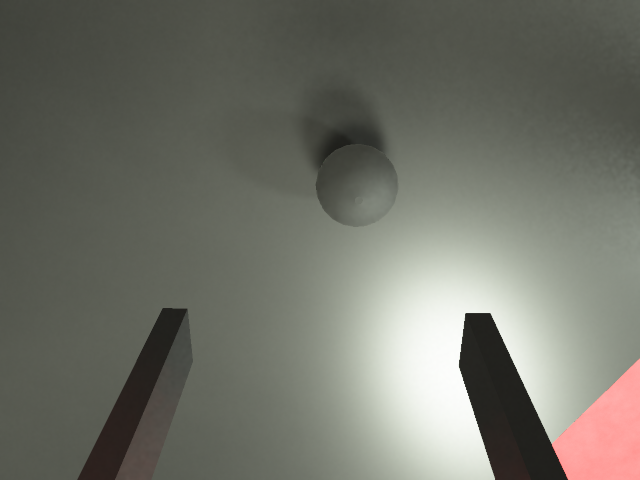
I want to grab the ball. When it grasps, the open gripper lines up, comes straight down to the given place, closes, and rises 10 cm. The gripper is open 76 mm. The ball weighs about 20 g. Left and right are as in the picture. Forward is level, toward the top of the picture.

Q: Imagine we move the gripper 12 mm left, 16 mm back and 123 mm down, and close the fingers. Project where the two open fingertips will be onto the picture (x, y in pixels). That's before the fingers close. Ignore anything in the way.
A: (224, 216) and (380, 218)

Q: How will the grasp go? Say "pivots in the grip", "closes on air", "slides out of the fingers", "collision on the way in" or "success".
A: collision on the way in
